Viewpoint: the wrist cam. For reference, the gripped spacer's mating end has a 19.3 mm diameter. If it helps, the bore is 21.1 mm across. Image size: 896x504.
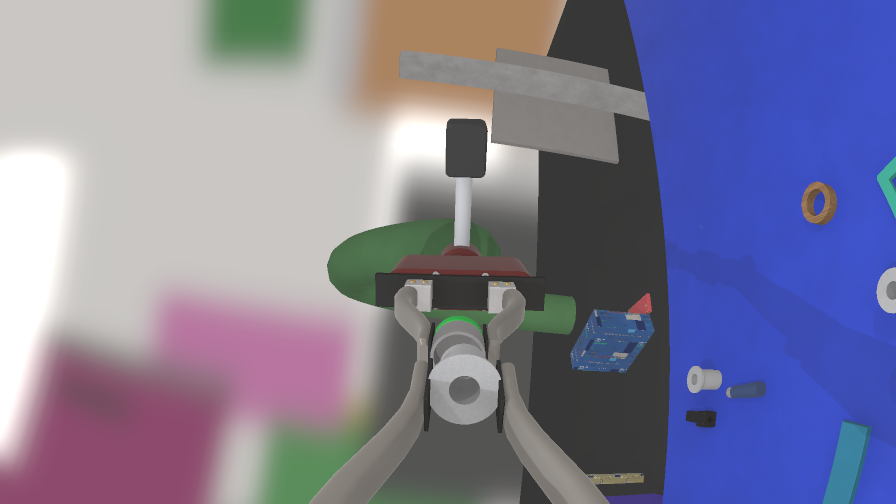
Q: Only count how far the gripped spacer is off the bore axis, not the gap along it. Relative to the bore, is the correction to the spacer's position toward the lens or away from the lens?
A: Away from the lens
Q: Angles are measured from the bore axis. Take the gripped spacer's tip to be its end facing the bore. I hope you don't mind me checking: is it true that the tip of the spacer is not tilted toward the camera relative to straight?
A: Yes
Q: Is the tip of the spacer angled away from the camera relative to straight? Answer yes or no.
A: yes
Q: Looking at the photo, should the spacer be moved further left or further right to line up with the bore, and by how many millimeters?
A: Further left, 2 mm
